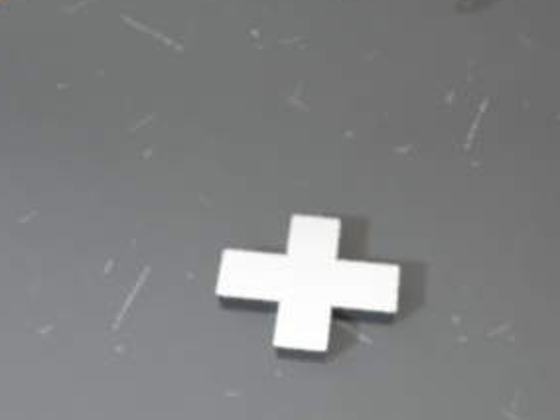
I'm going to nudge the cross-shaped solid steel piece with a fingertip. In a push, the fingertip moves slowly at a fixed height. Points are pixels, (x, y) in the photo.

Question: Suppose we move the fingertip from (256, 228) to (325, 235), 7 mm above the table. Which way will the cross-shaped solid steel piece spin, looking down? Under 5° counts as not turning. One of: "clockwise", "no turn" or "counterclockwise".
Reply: clockwise
